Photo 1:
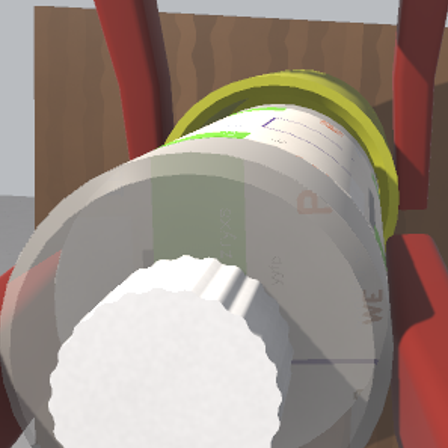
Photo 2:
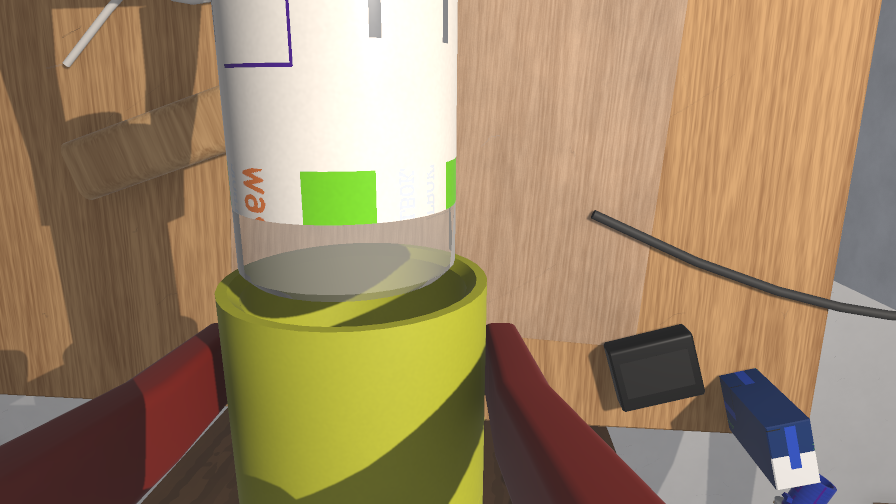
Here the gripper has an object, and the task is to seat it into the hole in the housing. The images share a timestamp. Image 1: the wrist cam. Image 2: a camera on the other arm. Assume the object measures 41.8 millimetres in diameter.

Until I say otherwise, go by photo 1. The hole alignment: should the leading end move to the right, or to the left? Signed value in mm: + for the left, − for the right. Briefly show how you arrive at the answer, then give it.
Leading end at (280, 202), hole at (275, 198)
Gap along the axis ≈ 2.0 mm
Pushed straight in, it lands at (281, 201)
Its miss has a component of 5.2 px to the right
Scale that way ≈ 4.71 px/mm
Offset = 5.2 / 4.71 = 1.1 mm
Answer: 1.1
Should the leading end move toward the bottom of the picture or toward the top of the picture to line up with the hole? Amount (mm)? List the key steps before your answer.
Leading end at (280, 202), hole at (275, 198)
Gap along the axis ≈ 2.0 mm
Pushed straight in, it lands at (281, 201)
Its miss has a component of 2.2 px toward the bottom of the picture
Scale that way ≈ 4.66 px/mm
Offset = 2.2 / 4.66 = 0.5 mm
Answer: up, 0.5 mm
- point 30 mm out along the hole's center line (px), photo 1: (259, 227)
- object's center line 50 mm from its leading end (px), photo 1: (247, 259)
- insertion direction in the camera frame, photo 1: [0.00, -0.09, 1.00]
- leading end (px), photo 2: (349, 267)
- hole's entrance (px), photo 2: (355, 277)
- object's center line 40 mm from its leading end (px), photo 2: (340, 55)
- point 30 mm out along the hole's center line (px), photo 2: (348, 123)
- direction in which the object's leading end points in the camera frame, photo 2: [0.00, 0.96, 0.27]
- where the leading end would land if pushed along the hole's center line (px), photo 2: (350, 276)
